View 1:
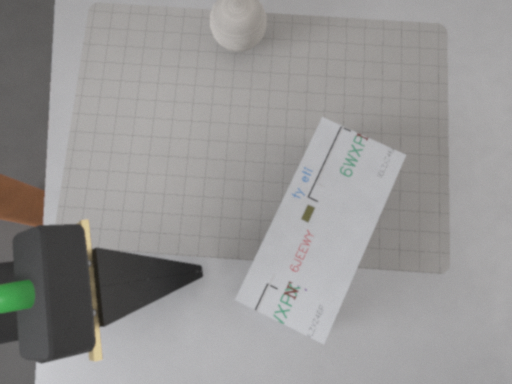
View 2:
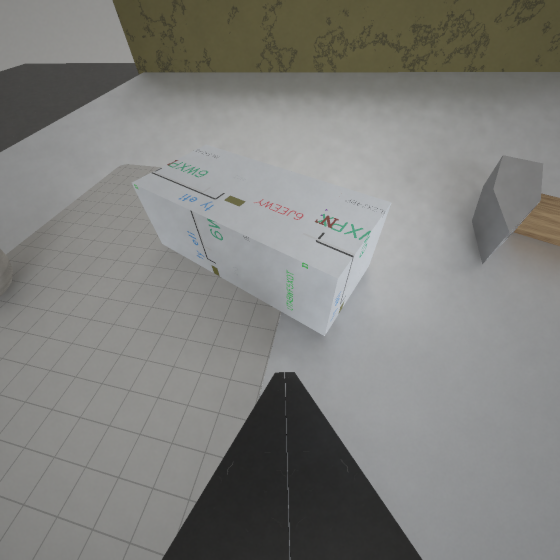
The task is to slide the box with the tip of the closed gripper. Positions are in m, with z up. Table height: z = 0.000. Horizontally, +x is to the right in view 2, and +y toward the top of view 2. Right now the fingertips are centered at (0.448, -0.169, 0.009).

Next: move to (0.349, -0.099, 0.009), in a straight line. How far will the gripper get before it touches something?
All the way
